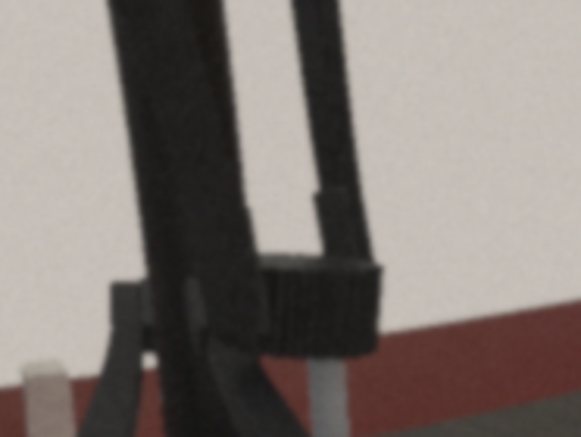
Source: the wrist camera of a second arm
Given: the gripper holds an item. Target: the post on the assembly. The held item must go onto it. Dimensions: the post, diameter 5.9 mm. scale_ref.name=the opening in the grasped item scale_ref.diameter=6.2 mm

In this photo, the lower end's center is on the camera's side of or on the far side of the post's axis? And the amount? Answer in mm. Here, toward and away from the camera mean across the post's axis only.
Hard to tell from this view: somewhere between 1 mm to the far side and 13 mm to the far side. I'd look again from closer, or from another side.
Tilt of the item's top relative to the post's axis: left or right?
right
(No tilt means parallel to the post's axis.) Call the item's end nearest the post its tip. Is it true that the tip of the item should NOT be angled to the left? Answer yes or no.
yes
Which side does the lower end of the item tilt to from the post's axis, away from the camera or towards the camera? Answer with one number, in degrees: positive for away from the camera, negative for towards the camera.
1
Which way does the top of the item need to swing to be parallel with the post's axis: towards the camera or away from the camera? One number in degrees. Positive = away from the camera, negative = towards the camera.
1
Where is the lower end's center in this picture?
(297, 343)
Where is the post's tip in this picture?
(325, 358)
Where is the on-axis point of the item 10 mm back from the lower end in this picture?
(301, 283)
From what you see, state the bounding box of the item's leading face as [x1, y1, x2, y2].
[222, 329, 371, 359]
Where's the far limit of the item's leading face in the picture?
(297, 330)
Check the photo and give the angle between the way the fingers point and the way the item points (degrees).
13°
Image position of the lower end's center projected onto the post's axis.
(324, 345)
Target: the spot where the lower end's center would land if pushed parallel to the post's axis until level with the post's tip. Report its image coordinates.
(298, 356)
